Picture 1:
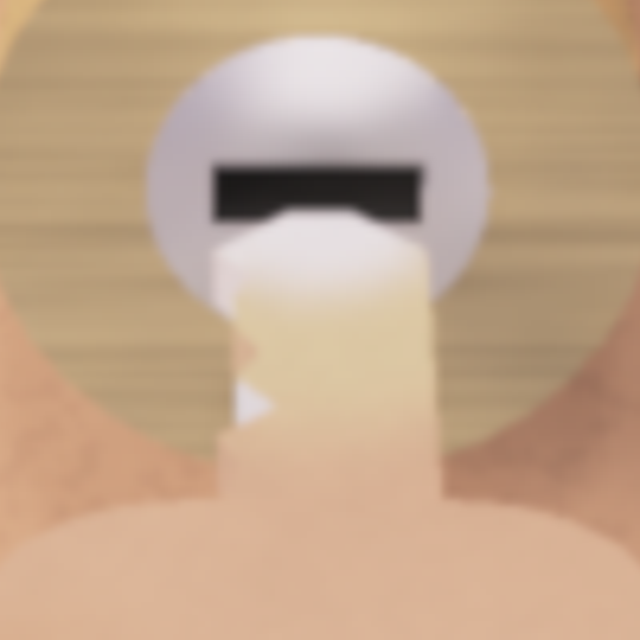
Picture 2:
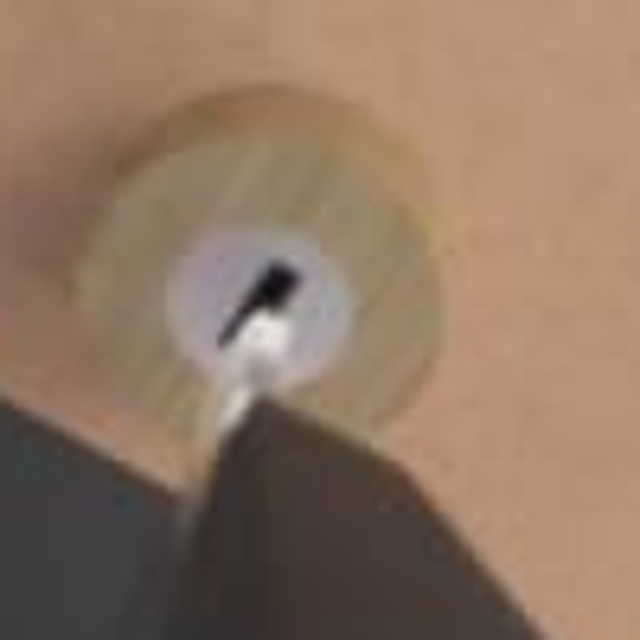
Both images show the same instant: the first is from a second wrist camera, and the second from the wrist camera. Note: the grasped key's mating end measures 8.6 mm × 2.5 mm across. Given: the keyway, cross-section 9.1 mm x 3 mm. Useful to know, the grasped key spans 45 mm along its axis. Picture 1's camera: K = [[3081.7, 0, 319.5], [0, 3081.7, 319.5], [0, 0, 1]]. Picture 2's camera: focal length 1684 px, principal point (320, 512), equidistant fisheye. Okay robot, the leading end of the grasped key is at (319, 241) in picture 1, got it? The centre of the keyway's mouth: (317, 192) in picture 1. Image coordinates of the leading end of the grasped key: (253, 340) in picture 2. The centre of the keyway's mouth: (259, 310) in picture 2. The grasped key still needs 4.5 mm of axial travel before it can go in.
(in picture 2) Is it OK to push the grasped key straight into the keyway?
Yes. It's lined up and straight, so push it straight in.
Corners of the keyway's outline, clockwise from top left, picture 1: (209, 162), (424, 162), (423, 223), (211, 223)
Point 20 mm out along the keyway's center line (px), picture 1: (317, 448)
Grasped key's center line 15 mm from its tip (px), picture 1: (319, 437)
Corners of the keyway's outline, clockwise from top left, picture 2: (272, 257), (305, 276), (246, 360), (214, 342)
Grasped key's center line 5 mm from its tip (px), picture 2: (245, 375)
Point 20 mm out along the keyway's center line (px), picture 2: (225, 453)
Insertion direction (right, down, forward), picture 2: [0.08, -0.59, 0.80]
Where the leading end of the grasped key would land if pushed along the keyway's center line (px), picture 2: (260, 311)
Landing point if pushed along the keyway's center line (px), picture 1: (319, 190)
